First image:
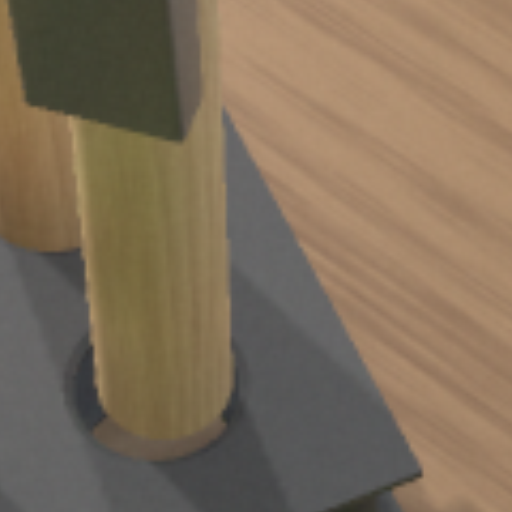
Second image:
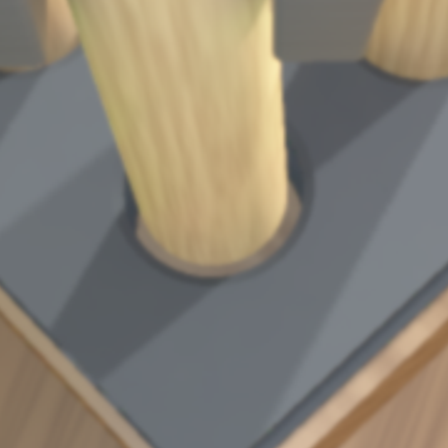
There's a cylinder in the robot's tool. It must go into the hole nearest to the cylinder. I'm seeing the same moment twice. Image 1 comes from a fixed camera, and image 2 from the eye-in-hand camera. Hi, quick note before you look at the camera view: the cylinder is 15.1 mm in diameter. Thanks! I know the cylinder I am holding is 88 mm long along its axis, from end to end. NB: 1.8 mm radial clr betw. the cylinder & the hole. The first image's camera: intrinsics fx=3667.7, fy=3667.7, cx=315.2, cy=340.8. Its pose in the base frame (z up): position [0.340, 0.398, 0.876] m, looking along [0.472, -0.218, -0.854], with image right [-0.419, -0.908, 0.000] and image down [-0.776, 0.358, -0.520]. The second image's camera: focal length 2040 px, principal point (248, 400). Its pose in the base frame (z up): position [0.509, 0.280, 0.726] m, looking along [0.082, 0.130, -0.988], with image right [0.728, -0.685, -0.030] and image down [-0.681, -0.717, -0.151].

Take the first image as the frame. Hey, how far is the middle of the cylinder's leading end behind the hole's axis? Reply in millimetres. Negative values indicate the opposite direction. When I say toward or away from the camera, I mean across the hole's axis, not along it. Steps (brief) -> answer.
The first image: tip at (164, 381), hole at (156, 384)
The second image: tip at (212, 193), hole at (212, 186)
Let g be the gap along the axis, d the offset away from the first image's camera, and s the offset to the right in the first image
s ≈ 1.0 mm
In the first image it looks 0.3 mm out along the axis: 0.51 g + 0.86 d = 0.3
In the second image it looks -0.1 mm across the axis (right is positive): 0.97 d + 0.22 s = -0.1
Solving: g = 1.1 mm, d = -0.3 mm
Answer: -0.3
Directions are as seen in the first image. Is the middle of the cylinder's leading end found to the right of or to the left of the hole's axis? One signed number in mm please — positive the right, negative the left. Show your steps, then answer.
Tip at (164, 381), hole at (156, 384)
Gap along the axis ≈ 1.2 mm
Pushed straight in, it lands at (165, 386)
Its miss has a component of 8.6 px to the right
Scale that way ≈ 8.93 px/mm
Offset = 8.6 / 8.93 = 1.0 mm
Answer: 1.0
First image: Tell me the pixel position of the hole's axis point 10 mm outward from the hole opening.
(153, 337)
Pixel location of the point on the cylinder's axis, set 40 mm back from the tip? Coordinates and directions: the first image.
(151, 182)
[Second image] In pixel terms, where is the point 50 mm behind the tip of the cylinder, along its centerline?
(180, 32)
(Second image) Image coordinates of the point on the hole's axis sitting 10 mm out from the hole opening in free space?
(207, 160)
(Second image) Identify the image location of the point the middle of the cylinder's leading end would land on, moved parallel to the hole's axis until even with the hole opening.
(213, 196)
